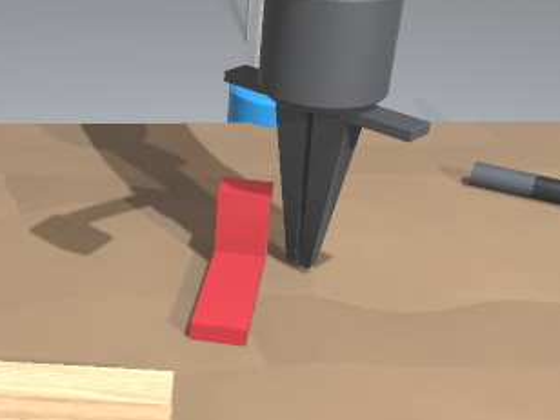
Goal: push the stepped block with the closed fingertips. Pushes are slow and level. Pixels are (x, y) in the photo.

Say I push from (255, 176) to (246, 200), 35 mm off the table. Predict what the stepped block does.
It slides along with almost no turn.
